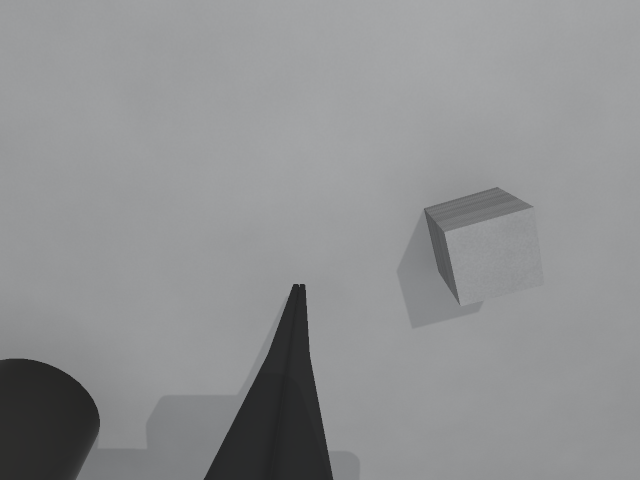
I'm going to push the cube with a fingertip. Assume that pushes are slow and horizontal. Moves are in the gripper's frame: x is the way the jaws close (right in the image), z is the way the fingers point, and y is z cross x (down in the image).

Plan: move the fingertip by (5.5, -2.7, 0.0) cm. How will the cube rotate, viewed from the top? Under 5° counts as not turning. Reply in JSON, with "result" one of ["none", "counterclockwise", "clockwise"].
{"result": "clockwise"}
